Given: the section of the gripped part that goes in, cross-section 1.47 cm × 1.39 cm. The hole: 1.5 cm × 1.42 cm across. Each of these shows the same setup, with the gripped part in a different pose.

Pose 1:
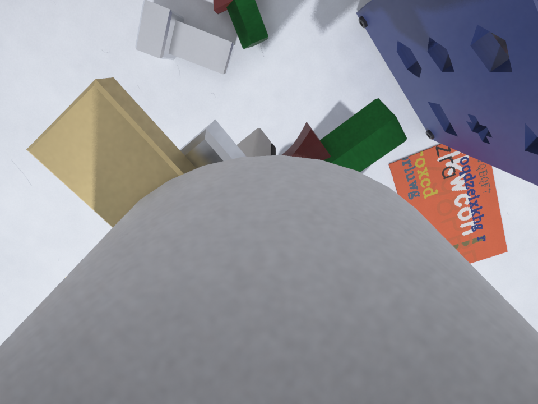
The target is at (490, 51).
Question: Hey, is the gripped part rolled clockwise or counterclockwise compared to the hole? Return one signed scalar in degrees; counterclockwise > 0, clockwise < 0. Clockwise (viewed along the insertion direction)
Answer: -2
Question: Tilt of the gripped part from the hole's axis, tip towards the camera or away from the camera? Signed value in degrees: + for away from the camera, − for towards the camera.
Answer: 0
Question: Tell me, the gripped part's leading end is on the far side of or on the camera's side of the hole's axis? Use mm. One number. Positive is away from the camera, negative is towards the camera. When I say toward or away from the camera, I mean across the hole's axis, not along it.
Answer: 2.2
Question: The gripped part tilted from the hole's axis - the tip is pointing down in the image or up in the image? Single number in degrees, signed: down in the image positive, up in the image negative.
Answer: 0

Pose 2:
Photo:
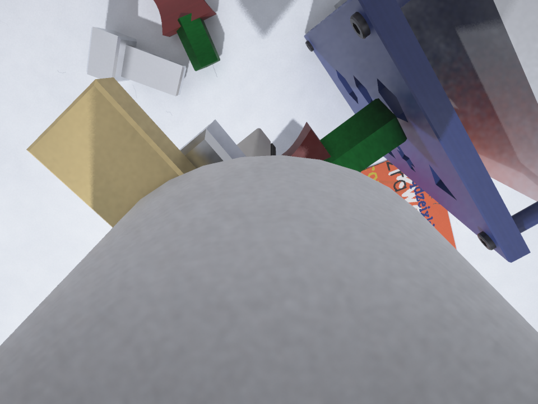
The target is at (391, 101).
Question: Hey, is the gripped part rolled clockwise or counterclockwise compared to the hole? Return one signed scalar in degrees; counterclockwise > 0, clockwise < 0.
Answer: 0
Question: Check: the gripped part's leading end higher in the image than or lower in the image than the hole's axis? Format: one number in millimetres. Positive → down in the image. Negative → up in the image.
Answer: 4.1
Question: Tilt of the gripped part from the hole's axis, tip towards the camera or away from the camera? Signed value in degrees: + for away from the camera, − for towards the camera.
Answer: 0
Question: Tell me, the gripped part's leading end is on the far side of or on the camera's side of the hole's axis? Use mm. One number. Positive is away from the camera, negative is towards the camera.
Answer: 1.8
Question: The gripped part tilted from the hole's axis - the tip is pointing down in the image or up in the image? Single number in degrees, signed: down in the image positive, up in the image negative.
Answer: 0

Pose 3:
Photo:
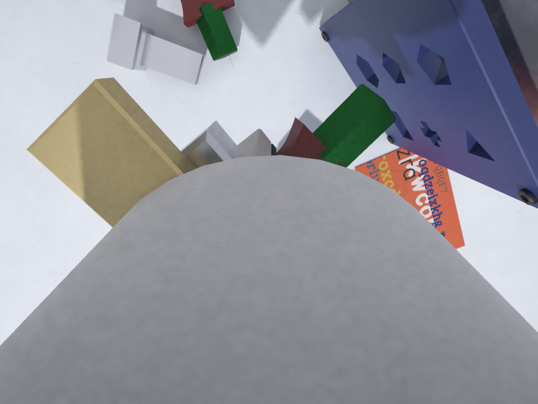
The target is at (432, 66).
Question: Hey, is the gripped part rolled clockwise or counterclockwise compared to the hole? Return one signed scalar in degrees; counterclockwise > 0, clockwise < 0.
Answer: -5
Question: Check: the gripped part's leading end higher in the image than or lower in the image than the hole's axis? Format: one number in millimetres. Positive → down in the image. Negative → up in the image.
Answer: -1.6
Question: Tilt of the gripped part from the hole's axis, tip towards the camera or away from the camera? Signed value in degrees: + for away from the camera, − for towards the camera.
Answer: -2
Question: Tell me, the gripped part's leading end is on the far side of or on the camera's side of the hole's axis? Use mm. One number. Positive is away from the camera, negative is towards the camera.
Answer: -4.0
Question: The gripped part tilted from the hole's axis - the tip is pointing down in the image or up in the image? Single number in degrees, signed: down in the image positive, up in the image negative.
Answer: -7

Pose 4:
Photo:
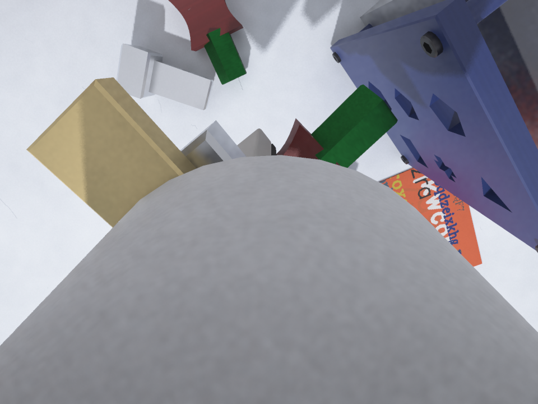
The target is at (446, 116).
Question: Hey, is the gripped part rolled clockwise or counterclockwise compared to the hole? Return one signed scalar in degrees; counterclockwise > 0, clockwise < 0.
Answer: 0
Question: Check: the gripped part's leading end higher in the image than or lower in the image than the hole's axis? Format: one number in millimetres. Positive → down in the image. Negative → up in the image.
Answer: -14.2
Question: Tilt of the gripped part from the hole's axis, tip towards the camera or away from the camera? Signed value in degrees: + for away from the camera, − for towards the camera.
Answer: -2
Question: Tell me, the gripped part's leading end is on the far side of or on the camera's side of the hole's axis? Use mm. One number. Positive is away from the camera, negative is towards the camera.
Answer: -1.7
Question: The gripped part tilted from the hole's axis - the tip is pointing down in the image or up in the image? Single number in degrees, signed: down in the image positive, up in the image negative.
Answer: -6

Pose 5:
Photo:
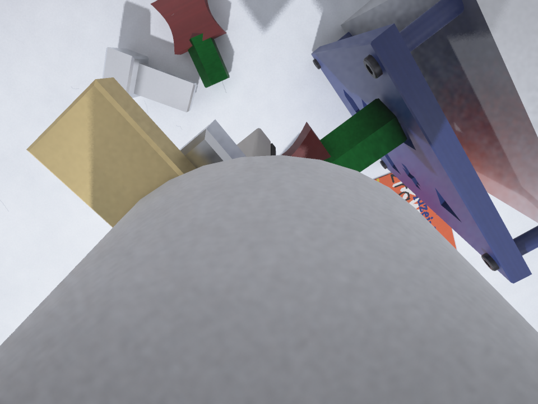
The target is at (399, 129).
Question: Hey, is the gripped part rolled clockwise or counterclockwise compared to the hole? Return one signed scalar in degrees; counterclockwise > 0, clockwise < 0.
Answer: 0
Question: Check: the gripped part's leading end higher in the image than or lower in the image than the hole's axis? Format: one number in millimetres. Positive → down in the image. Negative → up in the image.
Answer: -3.9
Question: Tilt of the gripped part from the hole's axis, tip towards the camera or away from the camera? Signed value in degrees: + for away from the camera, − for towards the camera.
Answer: 0
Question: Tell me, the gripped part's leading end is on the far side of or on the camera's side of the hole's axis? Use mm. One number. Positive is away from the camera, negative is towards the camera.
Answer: -2.8
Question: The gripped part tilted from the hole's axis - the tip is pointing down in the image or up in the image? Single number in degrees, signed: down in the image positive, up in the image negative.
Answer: 0

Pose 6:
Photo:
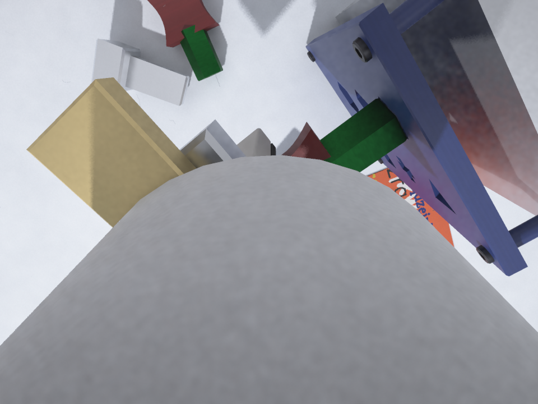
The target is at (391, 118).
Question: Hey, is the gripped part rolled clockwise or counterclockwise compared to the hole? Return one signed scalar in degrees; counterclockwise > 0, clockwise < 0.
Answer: 0
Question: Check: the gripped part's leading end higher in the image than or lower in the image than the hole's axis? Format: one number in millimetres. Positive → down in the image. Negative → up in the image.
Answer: 0.0
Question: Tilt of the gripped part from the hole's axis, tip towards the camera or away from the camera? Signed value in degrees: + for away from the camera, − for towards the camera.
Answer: 0
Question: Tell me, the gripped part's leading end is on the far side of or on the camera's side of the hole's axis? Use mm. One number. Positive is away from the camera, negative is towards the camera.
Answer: 0.0
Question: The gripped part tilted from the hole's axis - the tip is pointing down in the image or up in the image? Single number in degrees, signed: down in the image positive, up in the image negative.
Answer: 0

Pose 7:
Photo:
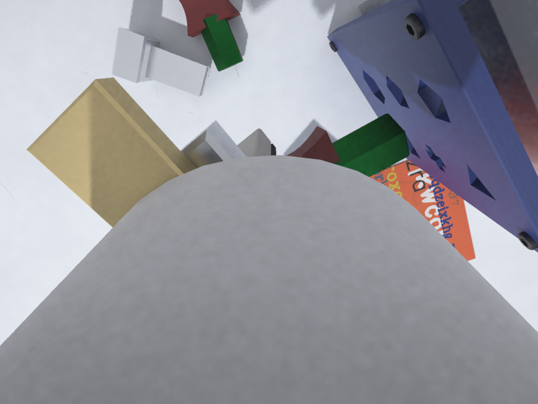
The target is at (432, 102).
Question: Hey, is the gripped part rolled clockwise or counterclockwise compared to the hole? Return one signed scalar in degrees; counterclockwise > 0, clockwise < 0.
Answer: 0
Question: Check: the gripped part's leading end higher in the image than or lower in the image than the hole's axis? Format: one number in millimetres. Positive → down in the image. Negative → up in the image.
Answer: 1.8
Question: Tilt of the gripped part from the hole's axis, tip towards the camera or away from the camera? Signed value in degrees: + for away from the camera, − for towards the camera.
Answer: 9
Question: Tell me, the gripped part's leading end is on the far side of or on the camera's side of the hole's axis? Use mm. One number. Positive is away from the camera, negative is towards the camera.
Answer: 5.8
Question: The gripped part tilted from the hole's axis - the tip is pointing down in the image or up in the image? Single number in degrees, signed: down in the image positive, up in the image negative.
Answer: 7

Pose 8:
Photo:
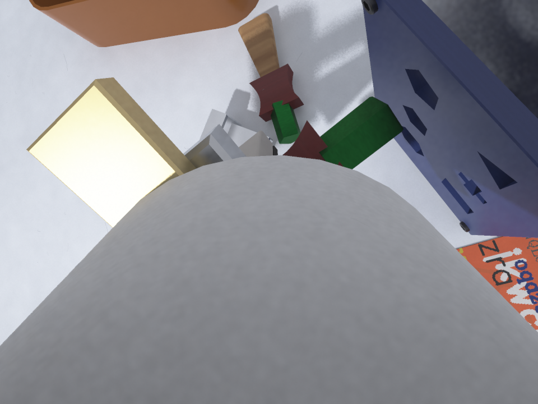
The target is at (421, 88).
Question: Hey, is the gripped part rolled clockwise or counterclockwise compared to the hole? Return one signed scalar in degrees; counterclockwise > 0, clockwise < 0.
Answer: -15
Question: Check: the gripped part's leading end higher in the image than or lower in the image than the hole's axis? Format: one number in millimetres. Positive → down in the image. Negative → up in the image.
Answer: 0.5
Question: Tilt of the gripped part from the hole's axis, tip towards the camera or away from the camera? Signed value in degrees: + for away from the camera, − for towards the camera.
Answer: 5
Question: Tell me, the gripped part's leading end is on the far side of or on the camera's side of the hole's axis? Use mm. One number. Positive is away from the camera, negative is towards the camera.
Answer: 1.6
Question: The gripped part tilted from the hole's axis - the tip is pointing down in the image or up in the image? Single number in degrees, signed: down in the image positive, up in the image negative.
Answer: -2
